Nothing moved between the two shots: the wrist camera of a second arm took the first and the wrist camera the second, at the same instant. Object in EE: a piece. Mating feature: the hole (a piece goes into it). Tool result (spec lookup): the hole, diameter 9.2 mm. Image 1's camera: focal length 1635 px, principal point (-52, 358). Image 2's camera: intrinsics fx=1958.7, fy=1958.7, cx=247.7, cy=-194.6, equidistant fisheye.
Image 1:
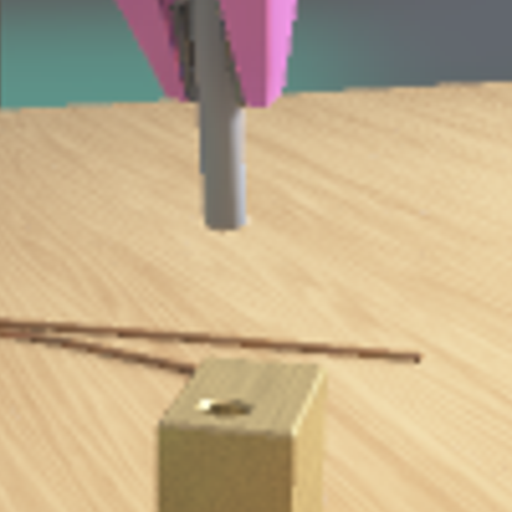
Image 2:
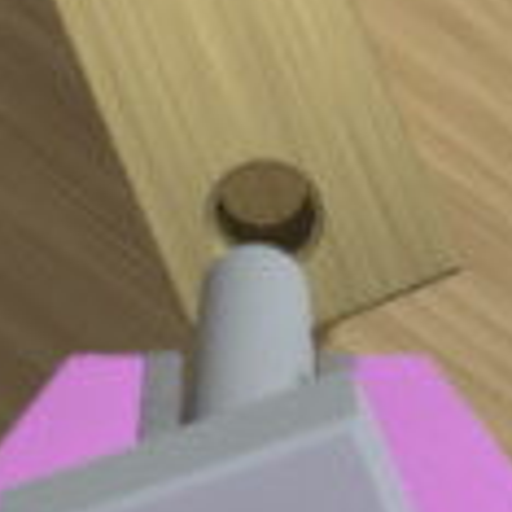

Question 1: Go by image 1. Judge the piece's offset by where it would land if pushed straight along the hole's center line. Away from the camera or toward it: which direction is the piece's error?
Away from the camera.
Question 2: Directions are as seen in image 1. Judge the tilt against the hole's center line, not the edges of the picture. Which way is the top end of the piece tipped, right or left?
It's tipped left.
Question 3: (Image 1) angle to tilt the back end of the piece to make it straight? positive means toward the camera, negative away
-5°
